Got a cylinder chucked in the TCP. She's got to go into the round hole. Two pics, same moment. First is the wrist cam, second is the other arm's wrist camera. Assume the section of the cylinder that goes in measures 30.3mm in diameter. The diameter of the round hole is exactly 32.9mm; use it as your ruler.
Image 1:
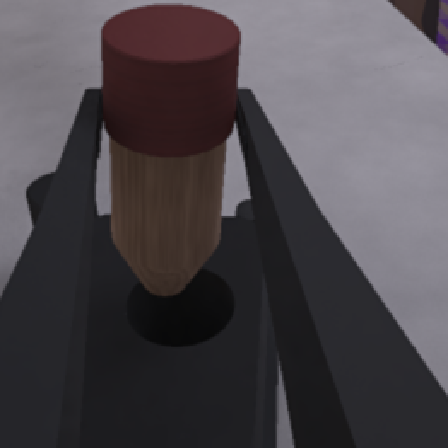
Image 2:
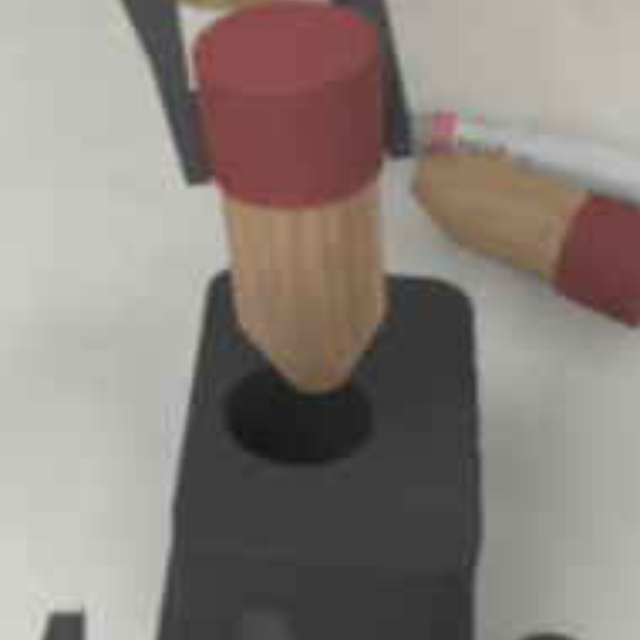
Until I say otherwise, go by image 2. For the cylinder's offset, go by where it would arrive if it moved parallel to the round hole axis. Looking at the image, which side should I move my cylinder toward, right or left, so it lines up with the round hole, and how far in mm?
Left, 3 mm

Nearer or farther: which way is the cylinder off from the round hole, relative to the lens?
Farther

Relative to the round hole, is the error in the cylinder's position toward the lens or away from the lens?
Away from the lens

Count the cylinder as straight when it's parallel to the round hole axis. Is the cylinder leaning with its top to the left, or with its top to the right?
Top to the left
